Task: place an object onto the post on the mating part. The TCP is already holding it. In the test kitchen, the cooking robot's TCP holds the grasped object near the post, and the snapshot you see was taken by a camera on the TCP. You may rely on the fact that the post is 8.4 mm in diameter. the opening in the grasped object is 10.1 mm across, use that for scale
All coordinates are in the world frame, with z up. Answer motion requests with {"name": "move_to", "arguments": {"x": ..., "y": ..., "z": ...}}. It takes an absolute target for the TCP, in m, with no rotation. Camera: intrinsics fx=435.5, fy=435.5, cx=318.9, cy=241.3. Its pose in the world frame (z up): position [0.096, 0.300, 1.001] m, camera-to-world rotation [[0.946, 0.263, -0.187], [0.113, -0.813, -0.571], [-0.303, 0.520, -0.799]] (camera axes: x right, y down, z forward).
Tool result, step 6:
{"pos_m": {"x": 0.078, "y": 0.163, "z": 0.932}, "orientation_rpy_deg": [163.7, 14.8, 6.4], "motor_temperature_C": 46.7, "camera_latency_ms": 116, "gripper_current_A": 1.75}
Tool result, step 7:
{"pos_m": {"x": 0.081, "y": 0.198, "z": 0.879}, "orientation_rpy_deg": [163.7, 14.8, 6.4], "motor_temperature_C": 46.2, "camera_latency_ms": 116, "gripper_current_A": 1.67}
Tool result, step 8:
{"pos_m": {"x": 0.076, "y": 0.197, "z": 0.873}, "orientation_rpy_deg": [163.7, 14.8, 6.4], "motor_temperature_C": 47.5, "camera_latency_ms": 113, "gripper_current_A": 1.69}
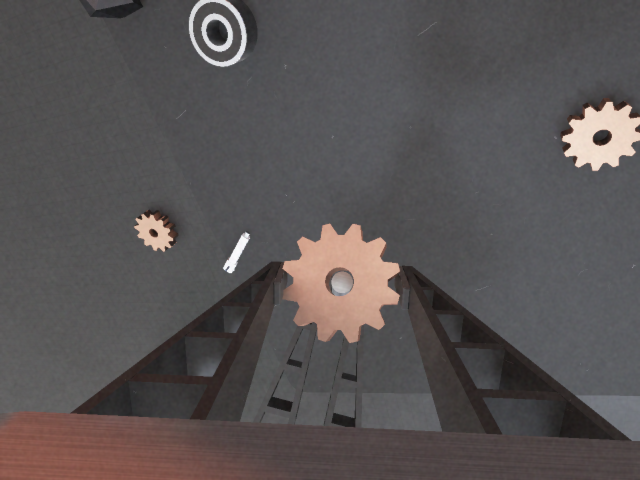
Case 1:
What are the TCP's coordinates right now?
{"x": 0.076, "y": 0.197, "z": 0.873}
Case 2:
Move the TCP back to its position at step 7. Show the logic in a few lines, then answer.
Now at {"x": 0.076, "y": 0.197, "z": 0.873}
Move by {"x": 0.005, "y": 0.001, "z": 0.006}
x: 0.076 + 0.005 = 0.081
y: 0.197 + 0.001 = 0.198
z: 0.873 + 0.006 = 0.879
Answer: {"name": "move_to", "arguments": {"x": 0.081, "y": 0.198, "z": 0.879}}
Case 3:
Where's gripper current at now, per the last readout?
1.69 A
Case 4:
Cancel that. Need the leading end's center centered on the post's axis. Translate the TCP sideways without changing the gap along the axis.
{"name": "move_to", "arguments": {"x": 0.076, "y": 0.198, "z": 0.872}}
